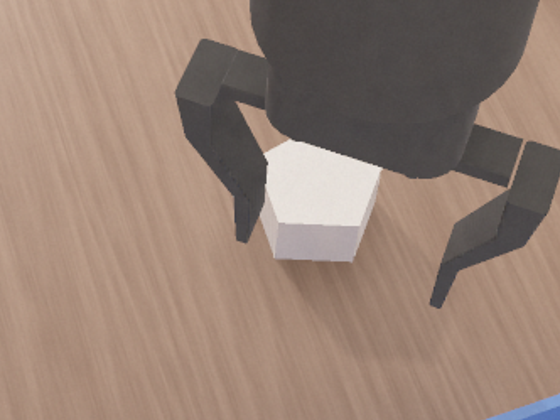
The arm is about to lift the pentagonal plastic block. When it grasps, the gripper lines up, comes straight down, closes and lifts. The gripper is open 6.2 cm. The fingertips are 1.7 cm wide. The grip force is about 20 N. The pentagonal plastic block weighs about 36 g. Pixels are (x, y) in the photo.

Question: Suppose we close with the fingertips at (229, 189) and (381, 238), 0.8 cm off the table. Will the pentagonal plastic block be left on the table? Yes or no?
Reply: No
